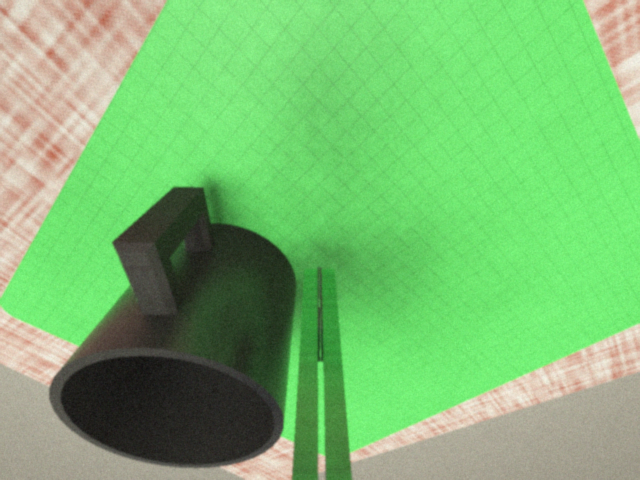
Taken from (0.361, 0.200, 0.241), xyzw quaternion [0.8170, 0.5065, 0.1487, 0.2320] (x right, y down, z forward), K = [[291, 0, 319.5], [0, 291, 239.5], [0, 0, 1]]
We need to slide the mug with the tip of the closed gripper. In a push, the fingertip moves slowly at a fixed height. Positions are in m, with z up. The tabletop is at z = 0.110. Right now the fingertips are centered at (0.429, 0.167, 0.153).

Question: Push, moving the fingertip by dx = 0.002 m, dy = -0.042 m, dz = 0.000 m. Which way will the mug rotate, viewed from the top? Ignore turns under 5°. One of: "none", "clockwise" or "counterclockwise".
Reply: none
